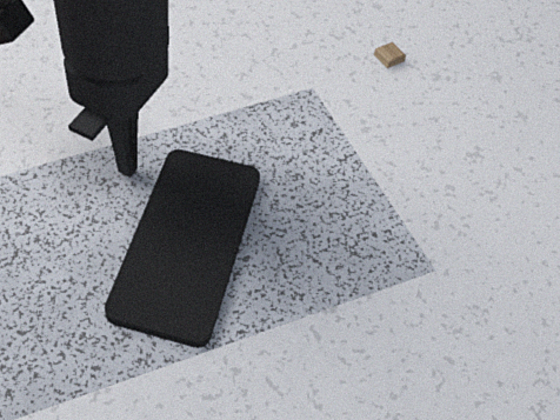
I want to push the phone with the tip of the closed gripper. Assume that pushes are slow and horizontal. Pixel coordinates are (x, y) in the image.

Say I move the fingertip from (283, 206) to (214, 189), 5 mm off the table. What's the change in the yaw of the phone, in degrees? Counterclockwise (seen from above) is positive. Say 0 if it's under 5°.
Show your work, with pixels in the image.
In the image, it goes mostly left.
The center of mass is at (187, 240).
The push's line passes above the center of mass.
Pushing left, above the center of mass, turns it counterclockwise.
Answer: 20
